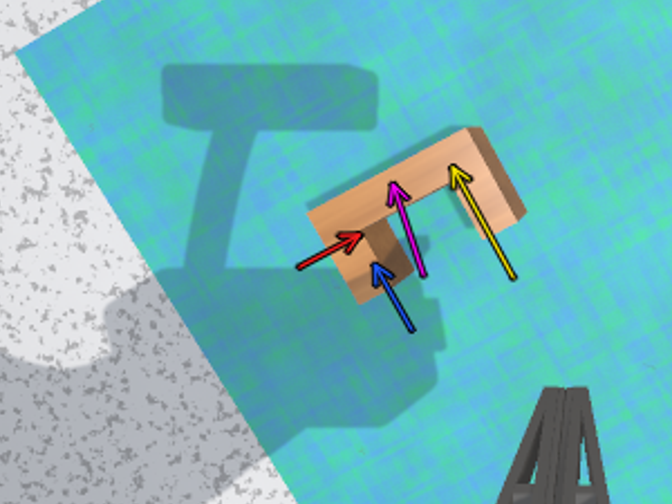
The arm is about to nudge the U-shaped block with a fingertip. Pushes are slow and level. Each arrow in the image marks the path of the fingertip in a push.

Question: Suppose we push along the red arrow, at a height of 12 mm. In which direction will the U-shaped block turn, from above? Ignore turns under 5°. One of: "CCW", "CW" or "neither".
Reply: neither
